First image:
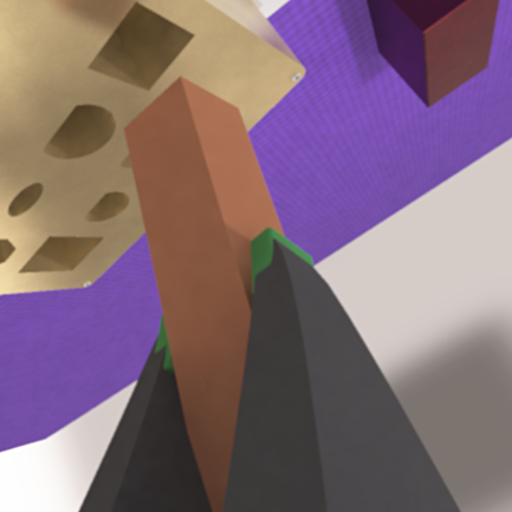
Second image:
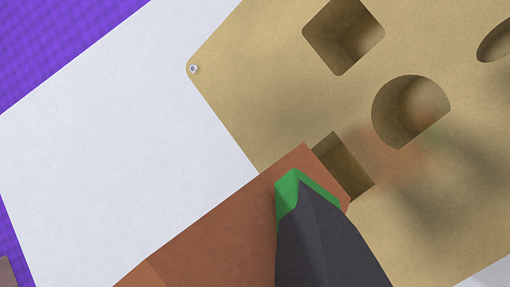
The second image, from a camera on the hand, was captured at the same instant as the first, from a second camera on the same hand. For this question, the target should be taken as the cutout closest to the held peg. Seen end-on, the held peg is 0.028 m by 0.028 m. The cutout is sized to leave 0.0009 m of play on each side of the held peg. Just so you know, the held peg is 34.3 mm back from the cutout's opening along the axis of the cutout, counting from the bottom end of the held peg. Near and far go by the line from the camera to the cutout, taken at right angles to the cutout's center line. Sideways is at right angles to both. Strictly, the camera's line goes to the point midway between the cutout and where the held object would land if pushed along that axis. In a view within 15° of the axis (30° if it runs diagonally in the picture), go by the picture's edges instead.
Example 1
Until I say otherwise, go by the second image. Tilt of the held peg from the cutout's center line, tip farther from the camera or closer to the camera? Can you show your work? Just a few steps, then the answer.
Tip at (299, 191)
50 mm back along its center line: (268, 230)
If it were straight, that would be at (236, 225)
The difference has a component of 23.9 px closer to the camera
At about 2.87 px/mm, that's 23.9 / 2.87 = 8.3 mm
Its tail end leans asin(8.3 / 50) = 10° that way, so its tip points farther from the camera
Answer: Farther
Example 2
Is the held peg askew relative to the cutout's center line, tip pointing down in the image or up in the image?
Up
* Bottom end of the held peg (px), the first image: (182, 118)
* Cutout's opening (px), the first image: (143, 51)
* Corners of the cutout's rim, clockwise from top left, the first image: (136, 1), (195, 35), (148, 91), (87, 68)
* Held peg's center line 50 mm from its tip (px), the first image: (220, 250)
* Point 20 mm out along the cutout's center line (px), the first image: (164, 88)
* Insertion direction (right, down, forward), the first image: [-0.46, -0.79, 0.40]
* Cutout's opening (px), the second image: (329, 176)
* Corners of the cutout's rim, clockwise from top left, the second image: (286, 169), (333, 130), (375, 184), (325, 221)
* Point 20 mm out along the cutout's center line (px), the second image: (313, 185)
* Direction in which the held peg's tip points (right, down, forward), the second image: [0.27, -0.14, 0.95]
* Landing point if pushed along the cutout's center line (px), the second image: (328, 176)
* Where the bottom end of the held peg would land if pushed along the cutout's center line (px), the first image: (143, 51)
